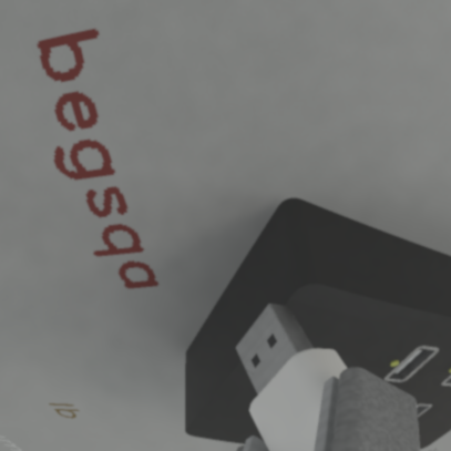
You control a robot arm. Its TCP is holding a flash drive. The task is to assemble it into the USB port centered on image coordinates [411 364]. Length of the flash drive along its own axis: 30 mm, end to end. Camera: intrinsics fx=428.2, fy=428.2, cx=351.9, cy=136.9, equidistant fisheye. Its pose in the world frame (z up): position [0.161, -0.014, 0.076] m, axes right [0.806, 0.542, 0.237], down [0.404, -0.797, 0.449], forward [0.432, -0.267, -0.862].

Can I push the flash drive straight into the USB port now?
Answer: No. Tilt the flash drive's rear end 16.0 deg left and 5.9 deg toward the camera, pivoting on its tip. Turn it 6.6 deg counterclockwise, as seen from its rear end. Move the flash drive 0.0266 m right and 0.0324 m away from the camera. Then guide it straight in.

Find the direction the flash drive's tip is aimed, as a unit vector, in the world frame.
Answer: [-0.27, -0.11, -0.96]

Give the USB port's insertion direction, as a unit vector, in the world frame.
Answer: [0.00, 0.00, -1.00]

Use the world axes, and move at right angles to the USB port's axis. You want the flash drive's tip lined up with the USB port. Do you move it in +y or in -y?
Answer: -y

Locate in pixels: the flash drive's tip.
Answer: (261, 327)

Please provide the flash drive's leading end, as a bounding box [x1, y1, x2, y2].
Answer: [234, 302, 289, 349]

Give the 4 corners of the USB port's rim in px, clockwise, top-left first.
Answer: (387, 378), (420, 348), (435, 350), (403, 379)

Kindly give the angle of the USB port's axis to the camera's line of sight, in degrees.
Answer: 61.5 deg
